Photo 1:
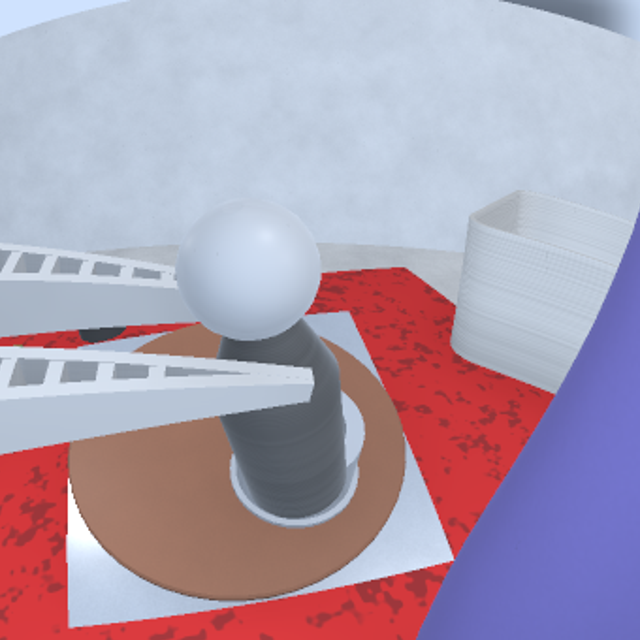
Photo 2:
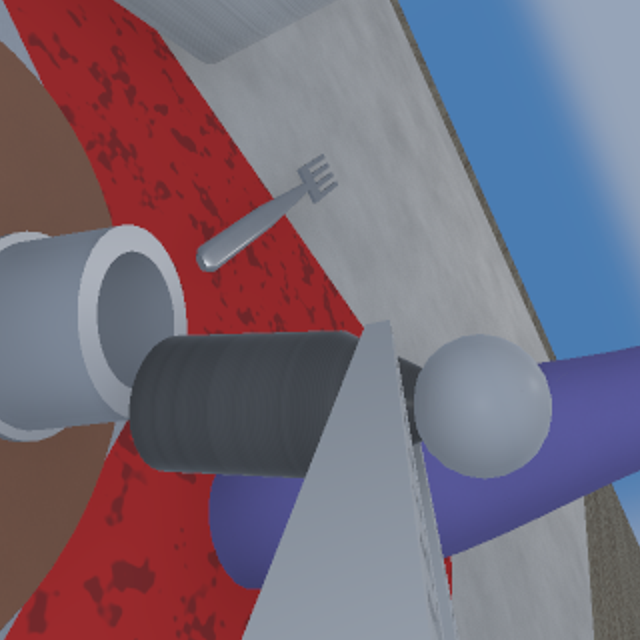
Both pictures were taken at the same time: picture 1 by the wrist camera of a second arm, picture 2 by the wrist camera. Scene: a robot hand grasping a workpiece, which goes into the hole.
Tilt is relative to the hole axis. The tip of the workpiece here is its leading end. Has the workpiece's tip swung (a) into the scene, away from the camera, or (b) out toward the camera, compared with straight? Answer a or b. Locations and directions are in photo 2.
a
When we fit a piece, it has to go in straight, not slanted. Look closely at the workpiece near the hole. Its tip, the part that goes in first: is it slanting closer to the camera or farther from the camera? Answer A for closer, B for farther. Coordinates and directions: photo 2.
B
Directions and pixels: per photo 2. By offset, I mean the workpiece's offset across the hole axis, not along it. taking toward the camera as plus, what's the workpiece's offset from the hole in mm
-6.9 mm
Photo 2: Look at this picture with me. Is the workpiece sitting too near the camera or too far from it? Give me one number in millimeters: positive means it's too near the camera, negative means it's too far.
-6.9 mm
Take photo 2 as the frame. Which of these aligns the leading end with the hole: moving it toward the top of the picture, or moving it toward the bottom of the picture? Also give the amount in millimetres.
17.4 mm up
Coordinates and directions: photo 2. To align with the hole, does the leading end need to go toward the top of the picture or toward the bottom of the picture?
Up
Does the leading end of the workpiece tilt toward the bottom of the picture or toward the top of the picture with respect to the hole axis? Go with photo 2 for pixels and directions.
Up
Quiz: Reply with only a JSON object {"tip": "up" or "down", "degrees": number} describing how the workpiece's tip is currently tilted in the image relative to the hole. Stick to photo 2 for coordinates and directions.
{"tip": "up", "degrees": 5}
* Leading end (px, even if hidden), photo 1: [296, 474]
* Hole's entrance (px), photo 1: [299, 424]
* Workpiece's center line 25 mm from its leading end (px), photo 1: [283, 416]
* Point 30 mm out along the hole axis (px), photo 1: [307, 350]
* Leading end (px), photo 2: [173, 401]
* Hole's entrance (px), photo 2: [139, 319]
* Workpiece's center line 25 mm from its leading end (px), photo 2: [279, 402]
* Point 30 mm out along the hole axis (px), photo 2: [278, 300]
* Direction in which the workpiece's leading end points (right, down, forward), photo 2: [-0.94, 0.09, 0.34]
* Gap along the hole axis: 2.5 mm
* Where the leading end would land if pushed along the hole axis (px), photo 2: [162, 403]
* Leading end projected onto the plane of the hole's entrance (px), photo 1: [295, 478]
